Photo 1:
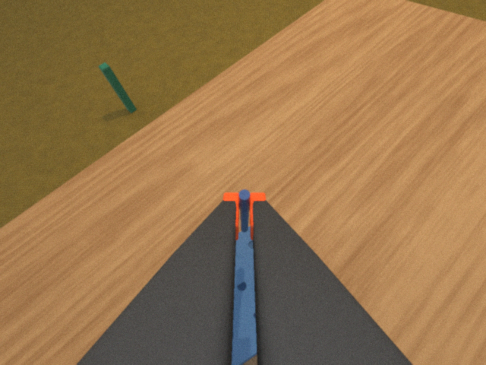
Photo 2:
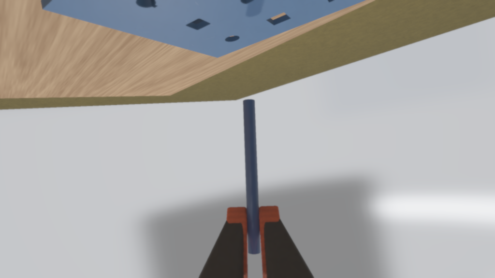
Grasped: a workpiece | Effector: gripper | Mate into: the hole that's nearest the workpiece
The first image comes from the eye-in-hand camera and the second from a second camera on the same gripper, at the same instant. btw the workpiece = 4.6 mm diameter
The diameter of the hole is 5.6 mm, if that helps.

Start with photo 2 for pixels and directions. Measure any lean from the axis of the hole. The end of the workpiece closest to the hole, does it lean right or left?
It leans right.

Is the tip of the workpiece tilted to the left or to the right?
The tip is tilted to the right.

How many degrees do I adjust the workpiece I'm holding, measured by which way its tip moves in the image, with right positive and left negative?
-8°

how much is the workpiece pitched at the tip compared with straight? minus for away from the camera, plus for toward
-8°

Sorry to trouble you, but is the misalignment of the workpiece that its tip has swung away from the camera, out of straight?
Yes

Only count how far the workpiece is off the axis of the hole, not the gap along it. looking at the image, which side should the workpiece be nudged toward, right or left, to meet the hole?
left

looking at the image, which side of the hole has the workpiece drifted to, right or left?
right

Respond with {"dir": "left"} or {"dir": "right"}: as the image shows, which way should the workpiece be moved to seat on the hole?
{"dir": "left"}

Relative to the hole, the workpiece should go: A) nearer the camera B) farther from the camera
A
